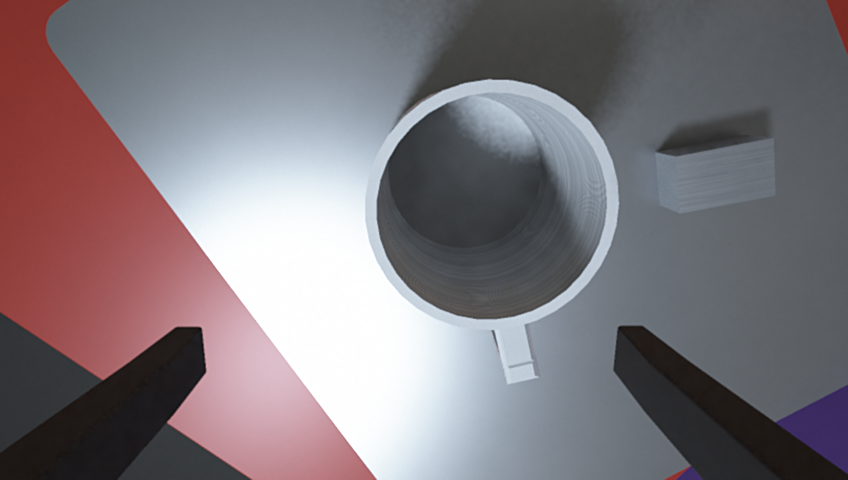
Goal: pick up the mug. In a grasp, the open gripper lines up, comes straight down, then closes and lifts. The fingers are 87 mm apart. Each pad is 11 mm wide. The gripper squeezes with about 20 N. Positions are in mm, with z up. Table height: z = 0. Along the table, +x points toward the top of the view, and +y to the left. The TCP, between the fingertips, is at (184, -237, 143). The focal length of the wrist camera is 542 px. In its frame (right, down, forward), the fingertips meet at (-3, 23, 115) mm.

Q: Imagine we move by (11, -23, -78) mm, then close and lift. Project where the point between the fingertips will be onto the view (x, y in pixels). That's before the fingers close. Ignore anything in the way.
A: (479, 220)

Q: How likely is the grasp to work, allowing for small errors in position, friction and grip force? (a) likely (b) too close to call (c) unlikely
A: a

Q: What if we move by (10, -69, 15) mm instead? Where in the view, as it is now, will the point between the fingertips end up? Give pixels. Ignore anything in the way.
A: (789, 332)

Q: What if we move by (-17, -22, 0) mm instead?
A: (513, 418)

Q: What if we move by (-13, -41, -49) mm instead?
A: (547, 317)

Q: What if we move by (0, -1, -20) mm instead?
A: (413, 313)

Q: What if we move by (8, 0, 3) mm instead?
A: (411, 319)

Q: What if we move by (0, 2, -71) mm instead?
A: (404, 256)

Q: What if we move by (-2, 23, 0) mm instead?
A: (305, 360)
